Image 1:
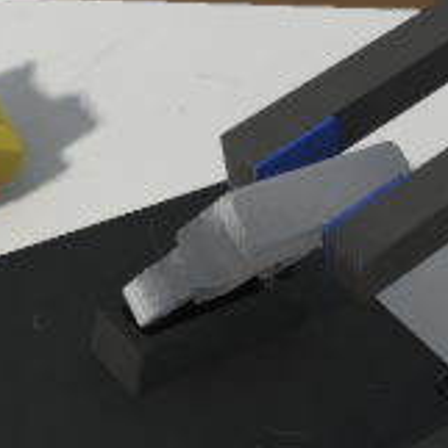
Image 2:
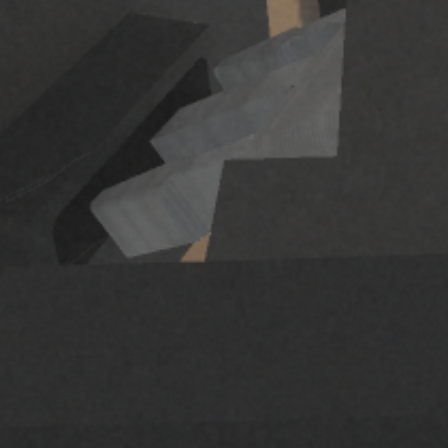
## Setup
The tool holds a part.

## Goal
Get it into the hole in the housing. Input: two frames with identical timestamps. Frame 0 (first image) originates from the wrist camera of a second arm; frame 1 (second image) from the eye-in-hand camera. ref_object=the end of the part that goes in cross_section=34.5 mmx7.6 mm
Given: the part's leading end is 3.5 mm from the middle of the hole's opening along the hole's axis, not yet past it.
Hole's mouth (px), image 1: [212, 290]
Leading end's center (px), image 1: [201, 281]
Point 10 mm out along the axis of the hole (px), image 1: [220, 250]
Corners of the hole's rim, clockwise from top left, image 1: [116, 307], [271, 246], [300, 274], [145, 338]
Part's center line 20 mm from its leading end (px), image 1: [256, 243]
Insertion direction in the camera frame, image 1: [-0.23, 0.72, 0.65]
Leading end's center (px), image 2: [180, 151]
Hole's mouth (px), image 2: [141, 160]
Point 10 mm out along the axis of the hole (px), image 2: [218, 175]
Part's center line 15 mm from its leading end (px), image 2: [271, 117]
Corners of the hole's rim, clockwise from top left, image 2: [205, 51], [213, 110], [64, 290], [49, 224]
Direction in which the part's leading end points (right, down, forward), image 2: [-0.78, 0.30, 0.56]
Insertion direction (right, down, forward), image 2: [-0.95, -0.14, 0.29]
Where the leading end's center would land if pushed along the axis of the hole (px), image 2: [154, 146]
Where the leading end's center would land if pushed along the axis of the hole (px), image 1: [198, 295]
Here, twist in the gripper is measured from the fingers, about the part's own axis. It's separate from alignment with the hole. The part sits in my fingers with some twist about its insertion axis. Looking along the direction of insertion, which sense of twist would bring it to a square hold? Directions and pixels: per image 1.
Clockwise
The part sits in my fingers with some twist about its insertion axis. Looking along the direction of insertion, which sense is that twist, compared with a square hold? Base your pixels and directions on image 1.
Counterclockwise
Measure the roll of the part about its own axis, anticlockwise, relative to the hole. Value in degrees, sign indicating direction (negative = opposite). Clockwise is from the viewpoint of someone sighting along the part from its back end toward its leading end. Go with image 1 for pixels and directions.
1
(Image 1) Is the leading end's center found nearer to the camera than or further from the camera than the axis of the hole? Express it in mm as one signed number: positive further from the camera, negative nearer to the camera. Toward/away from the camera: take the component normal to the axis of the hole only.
-2.1
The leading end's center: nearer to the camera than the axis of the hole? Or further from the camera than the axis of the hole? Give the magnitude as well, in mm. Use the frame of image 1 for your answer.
2.1 mm nearer
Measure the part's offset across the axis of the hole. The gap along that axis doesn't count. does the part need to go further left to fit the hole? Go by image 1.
no
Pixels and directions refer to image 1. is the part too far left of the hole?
yes
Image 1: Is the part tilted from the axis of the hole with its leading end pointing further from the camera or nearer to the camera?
Further
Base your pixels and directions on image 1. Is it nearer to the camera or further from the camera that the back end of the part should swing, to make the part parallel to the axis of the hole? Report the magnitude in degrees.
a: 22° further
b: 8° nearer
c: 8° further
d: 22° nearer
a
